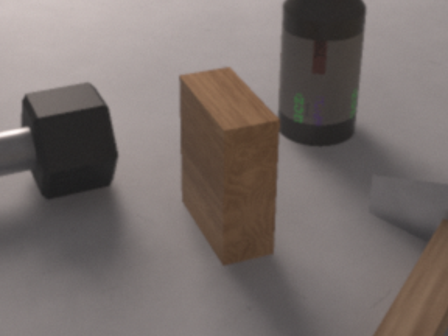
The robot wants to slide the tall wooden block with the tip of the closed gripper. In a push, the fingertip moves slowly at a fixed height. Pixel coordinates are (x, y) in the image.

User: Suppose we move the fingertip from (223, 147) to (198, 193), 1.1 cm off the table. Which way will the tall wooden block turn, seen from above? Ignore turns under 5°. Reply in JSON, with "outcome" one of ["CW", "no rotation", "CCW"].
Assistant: {"outcome": "CCW"}
